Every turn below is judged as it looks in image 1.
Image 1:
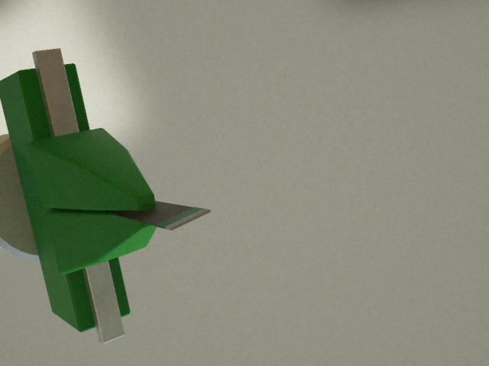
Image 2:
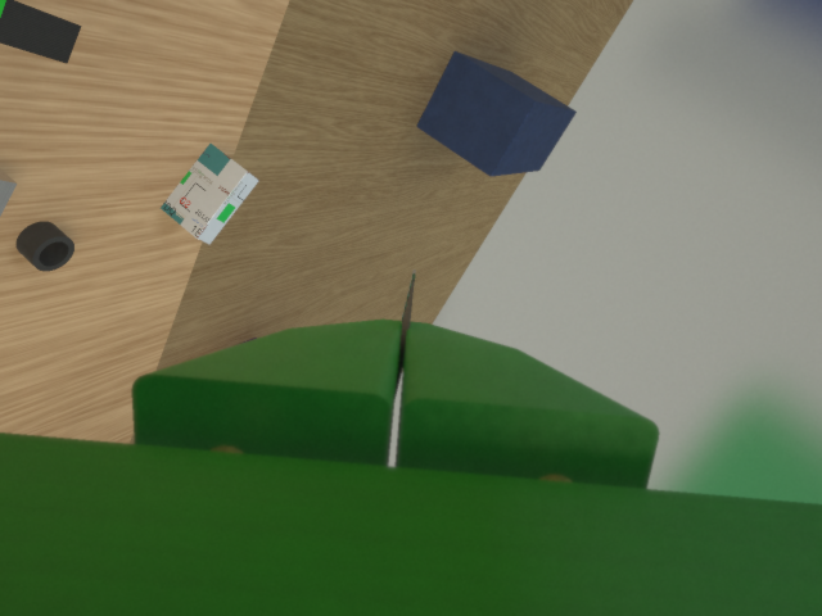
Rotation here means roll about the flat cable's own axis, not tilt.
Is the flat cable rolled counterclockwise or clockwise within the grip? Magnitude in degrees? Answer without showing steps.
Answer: 8 degrees counterclockwise

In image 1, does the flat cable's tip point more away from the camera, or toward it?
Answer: Toward

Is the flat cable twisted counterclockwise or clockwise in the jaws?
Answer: Counterclockwise
